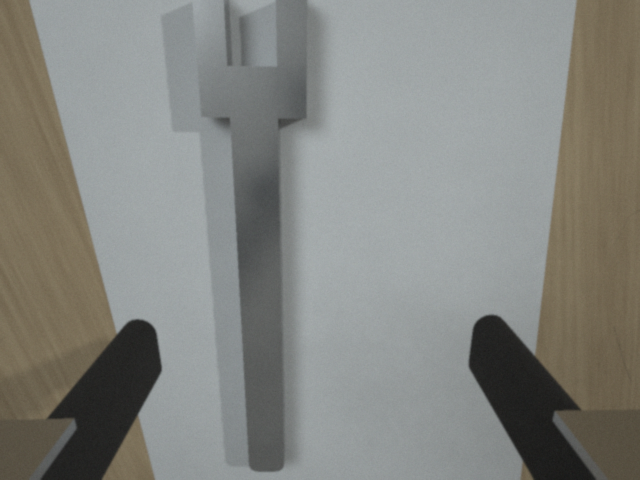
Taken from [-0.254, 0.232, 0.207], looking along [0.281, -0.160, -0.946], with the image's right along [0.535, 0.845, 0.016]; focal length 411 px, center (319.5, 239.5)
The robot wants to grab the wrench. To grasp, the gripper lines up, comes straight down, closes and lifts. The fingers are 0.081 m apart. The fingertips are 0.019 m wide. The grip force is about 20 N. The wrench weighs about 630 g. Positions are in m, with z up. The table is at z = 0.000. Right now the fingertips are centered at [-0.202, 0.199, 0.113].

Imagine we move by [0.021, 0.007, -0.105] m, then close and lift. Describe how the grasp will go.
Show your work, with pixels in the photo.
Open fingertips: [269, 255] and [426, 253]
Their height above the table: 0.008 m
Way in: a finger hits the wrench at [265, 249].
Answer: A finger hits the wrench on the way in.
